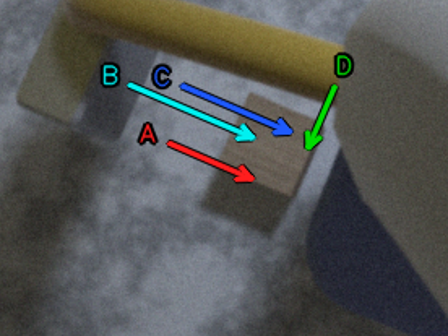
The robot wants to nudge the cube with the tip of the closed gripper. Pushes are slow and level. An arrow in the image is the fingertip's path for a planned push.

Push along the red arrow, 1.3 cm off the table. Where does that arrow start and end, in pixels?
From (169, 143) to (250, 178)

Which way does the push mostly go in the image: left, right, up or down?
right

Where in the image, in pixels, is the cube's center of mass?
(273, 146)

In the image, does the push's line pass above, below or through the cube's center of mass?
Below it

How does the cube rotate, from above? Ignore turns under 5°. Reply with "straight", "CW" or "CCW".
CCW
